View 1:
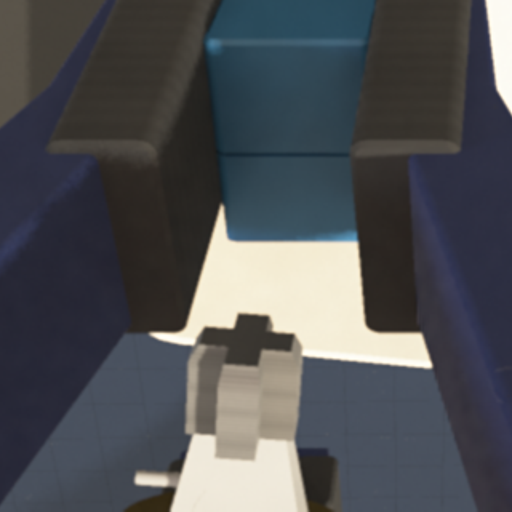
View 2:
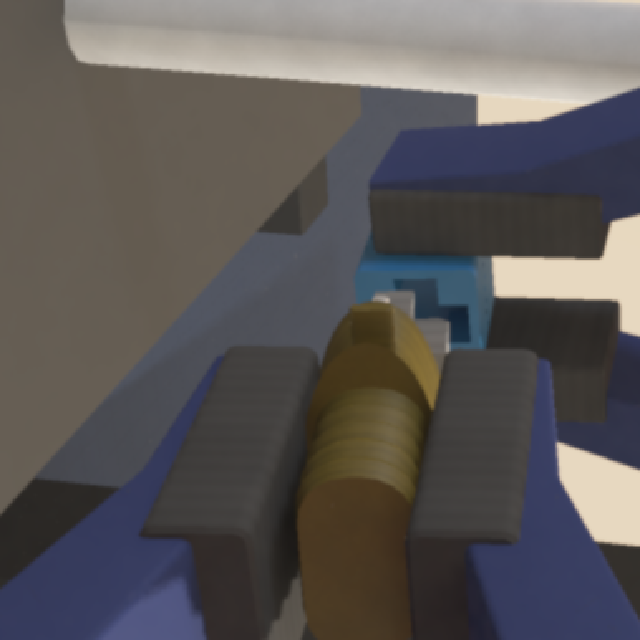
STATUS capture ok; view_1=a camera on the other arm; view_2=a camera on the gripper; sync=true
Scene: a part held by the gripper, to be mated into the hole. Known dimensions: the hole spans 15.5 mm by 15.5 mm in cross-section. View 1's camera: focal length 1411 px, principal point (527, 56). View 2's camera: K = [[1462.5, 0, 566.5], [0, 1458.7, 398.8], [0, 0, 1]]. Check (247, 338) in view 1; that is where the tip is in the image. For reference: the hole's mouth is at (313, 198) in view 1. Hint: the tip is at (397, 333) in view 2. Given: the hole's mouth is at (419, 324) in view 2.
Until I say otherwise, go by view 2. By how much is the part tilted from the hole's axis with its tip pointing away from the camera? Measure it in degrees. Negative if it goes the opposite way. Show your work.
Tip at (397, 333)
50 mm back along its center line: (369, 504)
If it were straight, that would be at (336, 554)
The difference has a component of 53.5 px closer to the camera
At about 7.42 px/mm, that's 53.5 / 7.42 = 7.2 mm
Its tail end leans asin(7.2 / 50) = 8° that way, so its tip points farther from the camera
=> 8
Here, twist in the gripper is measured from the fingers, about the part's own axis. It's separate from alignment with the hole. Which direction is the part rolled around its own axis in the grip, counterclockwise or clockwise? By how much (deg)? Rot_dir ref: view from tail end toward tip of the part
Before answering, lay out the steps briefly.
Across its tip, its midline runs from (355, 334) to (440, 333)
Square in the fingers, that would run from (355, 334) to (440, 333)
So it's rolled about 0°
=> 0°
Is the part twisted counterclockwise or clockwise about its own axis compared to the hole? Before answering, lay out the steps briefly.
Across its tip, its midline runs from (355, 334) to (440, 333)
Matched to the hole, that would run from (355, 335) to (440, 331)
So it's rolled about 2° clockwise
=> Clockwise
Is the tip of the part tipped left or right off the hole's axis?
Left
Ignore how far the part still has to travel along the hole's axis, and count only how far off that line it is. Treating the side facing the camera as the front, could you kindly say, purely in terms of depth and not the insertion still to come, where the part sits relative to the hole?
In front of it
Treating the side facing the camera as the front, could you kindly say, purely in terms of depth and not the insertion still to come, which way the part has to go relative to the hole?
Toward the back
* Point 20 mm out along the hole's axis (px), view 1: (324, 328)
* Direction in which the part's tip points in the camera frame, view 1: [0.12, -0.92, -0.38]
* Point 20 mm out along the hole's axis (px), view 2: (402, 391)
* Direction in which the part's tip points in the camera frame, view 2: [-0.05, -0.41, 0.91]
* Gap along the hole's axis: 21.2 mm
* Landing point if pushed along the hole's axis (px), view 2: (416, 266)
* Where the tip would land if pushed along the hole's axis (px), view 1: (231, 200)
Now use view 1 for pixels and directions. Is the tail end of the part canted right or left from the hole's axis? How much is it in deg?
Left, 8°
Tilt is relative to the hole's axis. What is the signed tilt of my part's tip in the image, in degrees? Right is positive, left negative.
8°
